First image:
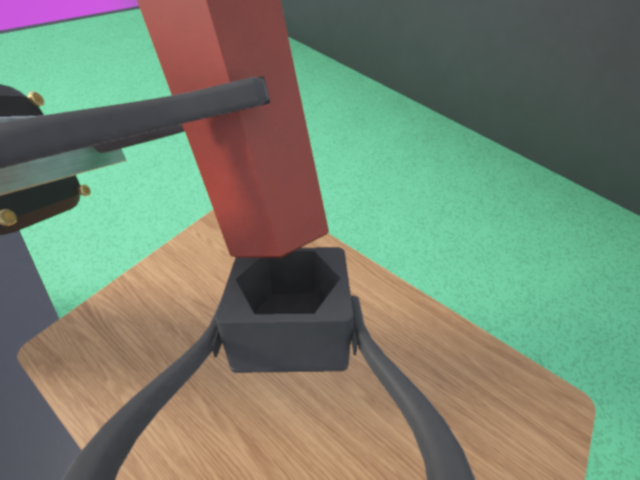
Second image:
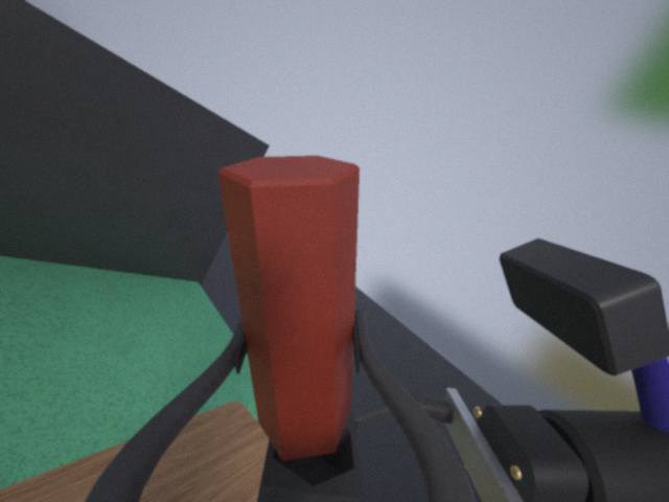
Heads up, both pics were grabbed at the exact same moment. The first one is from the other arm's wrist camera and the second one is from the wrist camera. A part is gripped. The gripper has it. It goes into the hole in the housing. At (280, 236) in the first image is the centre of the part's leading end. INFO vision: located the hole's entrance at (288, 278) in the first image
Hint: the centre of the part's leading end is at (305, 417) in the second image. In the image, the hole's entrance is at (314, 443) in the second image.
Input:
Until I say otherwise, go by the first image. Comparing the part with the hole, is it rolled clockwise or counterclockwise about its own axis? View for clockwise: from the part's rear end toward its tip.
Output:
clockwise
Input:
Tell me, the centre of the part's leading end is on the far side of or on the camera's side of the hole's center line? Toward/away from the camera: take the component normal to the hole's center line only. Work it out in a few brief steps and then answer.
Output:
The first image: tip at (280, 236), hole at (288, 278)
The second image: tip at (305, 417), hole at (314, 443)
Let g be the gap along the axis, d the offset away from the first image's camera, and s the offset to the right in the first image
s ≈ -1.5 mm
In the first image it looks 16.2 mm out along the axis: 0.74 g + 0.67 d + 0.01 s = 16.2
In the second image it looks -6.3 mm across the axis (right is positive): -0.96 d - 0.29 s = -6.3
Solving: g = 15.6 mm, d = 7.0 mm
So: far side
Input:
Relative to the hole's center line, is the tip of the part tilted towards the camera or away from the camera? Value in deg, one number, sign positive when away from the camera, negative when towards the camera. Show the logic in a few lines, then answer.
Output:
If it were straight, the part would be seen about 56° from end-on
It's seen about 70° from end-on
Its rear end leans 70 - 56 = 14° away from the camera, so its tip points towards the camera
So: -14
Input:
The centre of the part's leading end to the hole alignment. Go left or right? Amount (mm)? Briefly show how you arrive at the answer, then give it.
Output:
Tip at (280, 236), hole at (288, 278)
Gap along the axis ≈ 15.6 mm
Pushed straight in, it lands at (283, 267)
Its miss has a component of 3.9 px left
Scale that way ≈ 2.51 px/mm
Offset = 3.9 / 2.51 = 1.6 mm
So: 1.6 mm right
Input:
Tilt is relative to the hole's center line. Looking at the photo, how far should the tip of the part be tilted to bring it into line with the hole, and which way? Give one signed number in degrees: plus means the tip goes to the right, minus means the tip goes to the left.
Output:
-10°
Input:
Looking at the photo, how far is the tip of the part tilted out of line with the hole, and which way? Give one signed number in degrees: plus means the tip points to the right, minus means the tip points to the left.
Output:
10°
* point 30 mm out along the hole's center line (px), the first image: (282, 211)
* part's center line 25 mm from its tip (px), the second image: (303, 376)
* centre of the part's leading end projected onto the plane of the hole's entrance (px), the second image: (299, 445)
